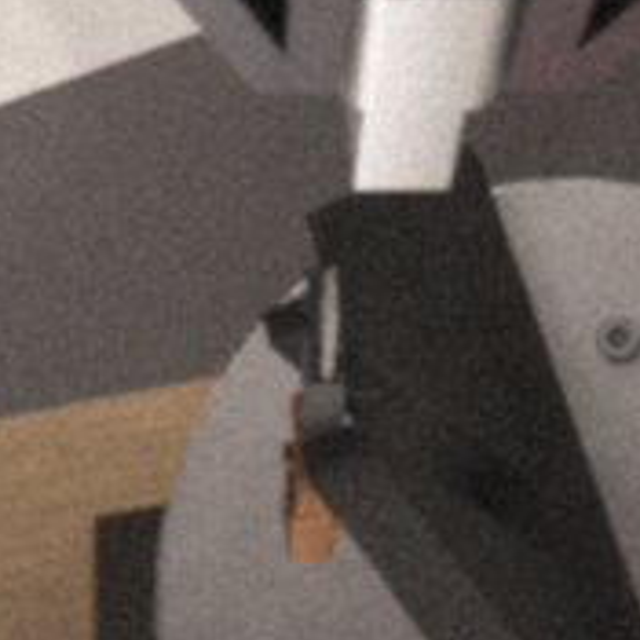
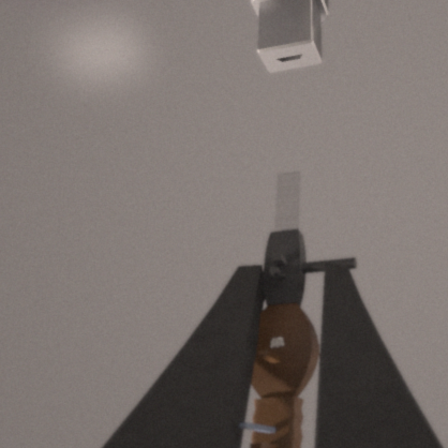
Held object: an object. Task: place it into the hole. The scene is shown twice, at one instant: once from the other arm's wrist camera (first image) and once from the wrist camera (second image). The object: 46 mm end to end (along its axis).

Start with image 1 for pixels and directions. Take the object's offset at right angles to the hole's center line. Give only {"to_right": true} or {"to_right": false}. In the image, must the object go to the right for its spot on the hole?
{"to_right": true}

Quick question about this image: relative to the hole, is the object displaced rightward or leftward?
It's displaced leftward.

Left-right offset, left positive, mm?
3 mm

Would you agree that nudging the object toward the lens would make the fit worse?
Yes

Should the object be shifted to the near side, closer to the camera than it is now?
No

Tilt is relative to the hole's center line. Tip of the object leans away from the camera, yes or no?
Yes

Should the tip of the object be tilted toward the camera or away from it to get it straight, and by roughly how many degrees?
Toward the camera, 2°

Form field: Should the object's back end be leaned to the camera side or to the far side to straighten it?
The back end should be leaned 2° to the far side.
